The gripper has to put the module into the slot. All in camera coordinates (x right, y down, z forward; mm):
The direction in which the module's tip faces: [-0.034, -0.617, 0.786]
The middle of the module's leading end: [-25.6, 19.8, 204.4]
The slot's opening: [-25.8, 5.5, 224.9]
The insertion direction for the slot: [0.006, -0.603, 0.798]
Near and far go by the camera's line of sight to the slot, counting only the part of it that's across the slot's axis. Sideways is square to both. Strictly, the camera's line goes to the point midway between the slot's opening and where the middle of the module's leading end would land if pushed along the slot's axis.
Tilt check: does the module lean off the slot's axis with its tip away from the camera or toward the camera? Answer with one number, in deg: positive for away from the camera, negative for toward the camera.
-1
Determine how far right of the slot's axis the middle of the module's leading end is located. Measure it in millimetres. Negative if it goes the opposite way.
+0.2
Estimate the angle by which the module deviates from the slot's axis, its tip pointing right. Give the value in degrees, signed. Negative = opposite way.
-2
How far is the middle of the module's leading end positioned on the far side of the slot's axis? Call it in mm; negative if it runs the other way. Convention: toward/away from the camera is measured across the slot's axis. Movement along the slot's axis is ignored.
-1.0
